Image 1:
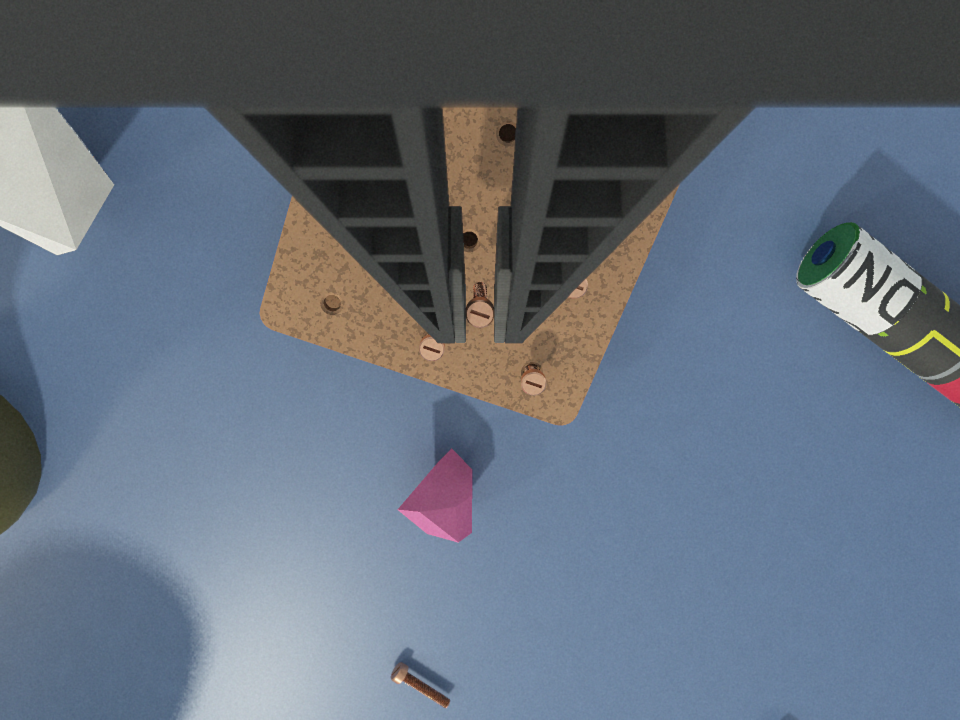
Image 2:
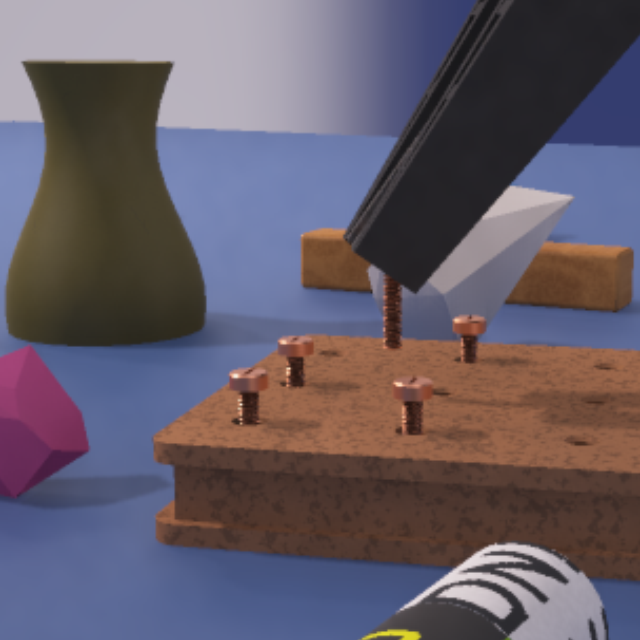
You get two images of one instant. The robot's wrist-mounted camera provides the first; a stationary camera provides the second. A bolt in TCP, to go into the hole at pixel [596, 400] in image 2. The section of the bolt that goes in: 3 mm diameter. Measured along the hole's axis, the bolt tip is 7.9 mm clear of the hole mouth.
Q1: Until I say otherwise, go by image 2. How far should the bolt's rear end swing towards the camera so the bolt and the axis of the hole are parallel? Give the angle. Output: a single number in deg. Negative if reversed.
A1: 0
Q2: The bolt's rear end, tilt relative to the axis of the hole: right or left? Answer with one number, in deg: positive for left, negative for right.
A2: 0
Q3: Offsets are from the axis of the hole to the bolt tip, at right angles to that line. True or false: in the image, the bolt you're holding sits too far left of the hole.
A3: True
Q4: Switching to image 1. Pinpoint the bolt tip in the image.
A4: (479, 287)
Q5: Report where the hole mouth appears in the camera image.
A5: (508, 133)
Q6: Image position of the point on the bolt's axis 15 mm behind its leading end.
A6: (479, 308)
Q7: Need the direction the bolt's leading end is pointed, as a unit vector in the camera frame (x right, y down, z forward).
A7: [0.00, -0.35, 0.94]
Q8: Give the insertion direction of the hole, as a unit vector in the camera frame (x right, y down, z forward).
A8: [0.00, -0.35, 0.94]
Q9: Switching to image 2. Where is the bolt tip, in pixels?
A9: (392, 347)
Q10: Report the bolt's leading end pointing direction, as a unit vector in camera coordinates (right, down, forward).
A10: [-0.01, 0.98, 0.20]
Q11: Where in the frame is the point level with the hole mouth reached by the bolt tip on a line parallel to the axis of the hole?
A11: (392, 396)
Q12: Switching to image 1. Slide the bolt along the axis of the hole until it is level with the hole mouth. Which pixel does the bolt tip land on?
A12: (479, 278)
